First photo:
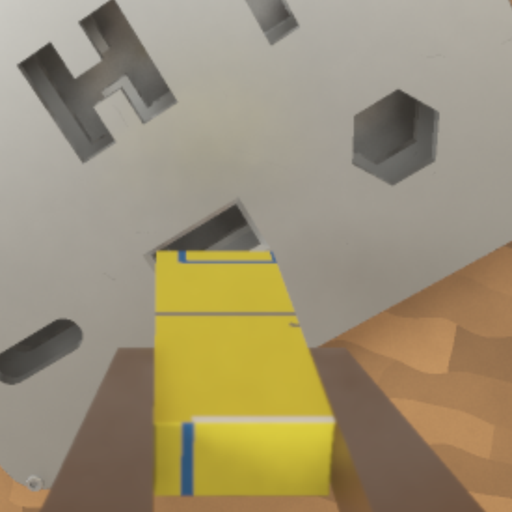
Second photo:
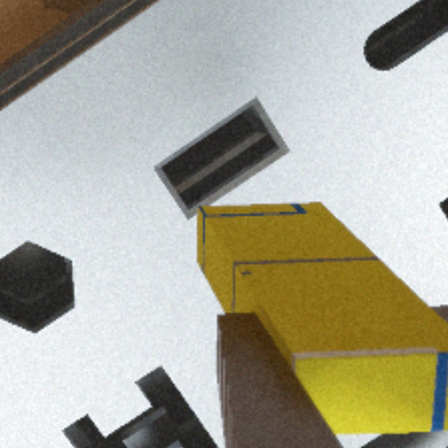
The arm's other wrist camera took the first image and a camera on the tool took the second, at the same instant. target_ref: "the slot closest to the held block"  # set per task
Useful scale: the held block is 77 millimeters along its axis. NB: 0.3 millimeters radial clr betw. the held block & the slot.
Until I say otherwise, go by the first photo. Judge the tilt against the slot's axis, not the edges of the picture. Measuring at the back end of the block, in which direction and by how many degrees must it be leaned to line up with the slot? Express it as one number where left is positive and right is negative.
+2.0°

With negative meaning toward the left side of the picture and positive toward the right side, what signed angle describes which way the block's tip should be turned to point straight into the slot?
+2.0°

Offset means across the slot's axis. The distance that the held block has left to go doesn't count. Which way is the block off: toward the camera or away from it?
Toward the camera, 6.8 mm.

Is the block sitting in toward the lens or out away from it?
in

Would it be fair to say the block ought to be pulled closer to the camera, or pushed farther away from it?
pushed

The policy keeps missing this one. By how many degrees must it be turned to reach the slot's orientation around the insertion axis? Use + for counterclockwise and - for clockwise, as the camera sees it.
32.7°

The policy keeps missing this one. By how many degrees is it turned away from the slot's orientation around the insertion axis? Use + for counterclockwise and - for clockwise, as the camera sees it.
-32.7°

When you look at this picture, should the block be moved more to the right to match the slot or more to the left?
left

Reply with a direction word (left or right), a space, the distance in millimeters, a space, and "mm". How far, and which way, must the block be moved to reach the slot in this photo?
left 1.5 mm

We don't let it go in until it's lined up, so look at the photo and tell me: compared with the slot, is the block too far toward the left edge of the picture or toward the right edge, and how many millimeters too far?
Toward the right edge, 1.5 mm
